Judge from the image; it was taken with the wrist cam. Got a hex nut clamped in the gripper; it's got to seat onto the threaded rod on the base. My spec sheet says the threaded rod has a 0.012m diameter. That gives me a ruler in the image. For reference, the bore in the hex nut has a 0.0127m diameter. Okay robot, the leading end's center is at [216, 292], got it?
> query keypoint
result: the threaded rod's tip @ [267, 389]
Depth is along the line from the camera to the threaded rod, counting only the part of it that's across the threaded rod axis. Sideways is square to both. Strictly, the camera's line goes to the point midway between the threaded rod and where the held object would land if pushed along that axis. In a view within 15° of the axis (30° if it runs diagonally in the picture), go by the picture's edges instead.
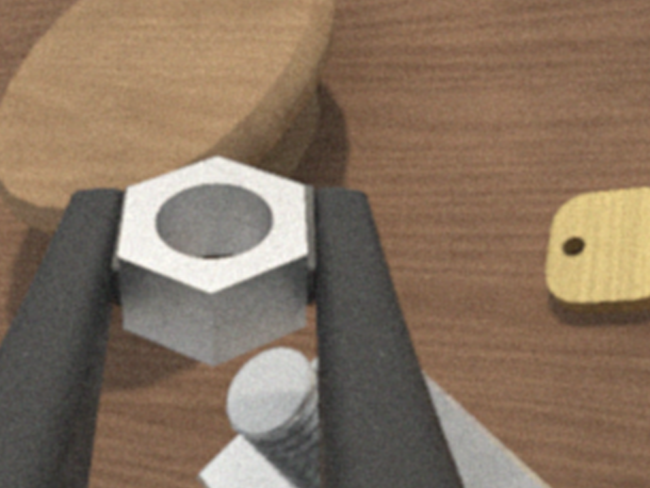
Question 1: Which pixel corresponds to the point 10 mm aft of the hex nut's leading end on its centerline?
[214, 221]
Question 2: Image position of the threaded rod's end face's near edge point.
[292, 417]
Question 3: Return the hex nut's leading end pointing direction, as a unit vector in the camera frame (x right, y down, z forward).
[0.00, 0.88, 0.48]
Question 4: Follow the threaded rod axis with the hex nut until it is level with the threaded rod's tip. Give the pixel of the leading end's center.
[292, 378]
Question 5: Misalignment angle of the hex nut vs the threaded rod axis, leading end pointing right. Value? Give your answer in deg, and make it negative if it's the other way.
-28
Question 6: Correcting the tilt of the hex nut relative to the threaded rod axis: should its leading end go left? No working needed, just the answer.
No
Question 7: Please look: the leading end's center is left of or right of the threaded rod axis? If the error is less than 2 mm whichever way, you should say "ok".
Right
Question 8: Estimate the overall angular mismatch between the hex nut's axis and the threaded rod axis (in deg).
29°
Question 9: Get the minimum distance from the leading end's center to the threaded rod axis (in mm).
3 mm
